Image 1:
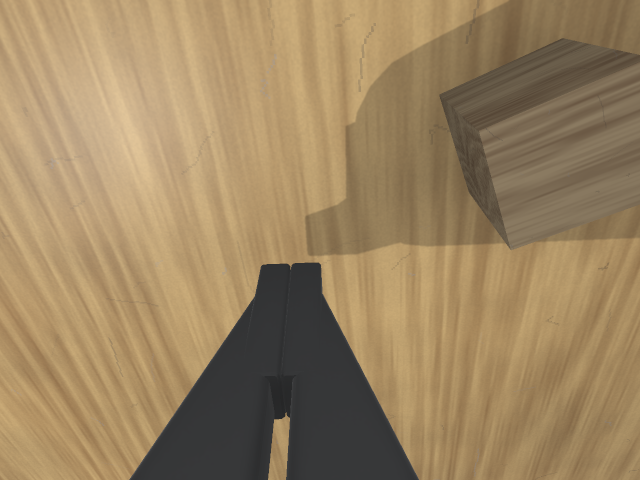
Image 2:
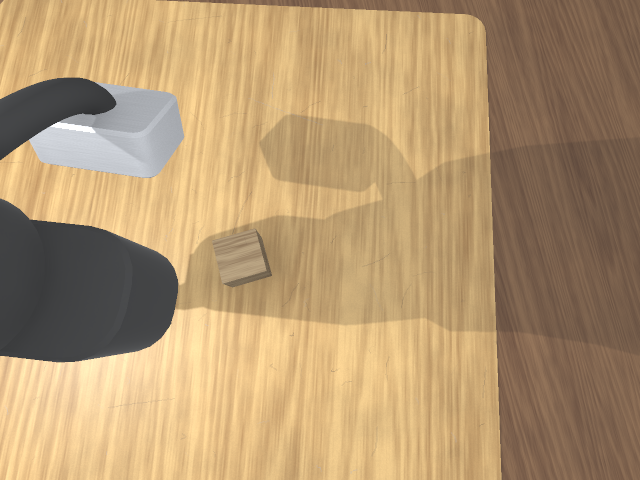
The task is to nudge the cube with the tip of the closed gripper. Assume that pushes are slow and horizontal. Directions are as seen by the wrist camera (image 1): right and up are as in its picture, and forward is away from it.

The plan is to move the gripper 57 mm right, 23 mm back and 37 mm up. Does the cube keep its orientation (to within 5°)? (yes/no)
no

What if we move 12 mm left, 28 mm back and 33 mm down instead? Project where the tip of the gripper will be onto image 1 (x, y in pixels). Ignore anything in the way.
(226, 461)

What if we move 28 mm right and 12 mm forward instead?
(390, 279)

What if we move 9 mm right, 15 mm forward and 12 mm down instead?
(325, 317)
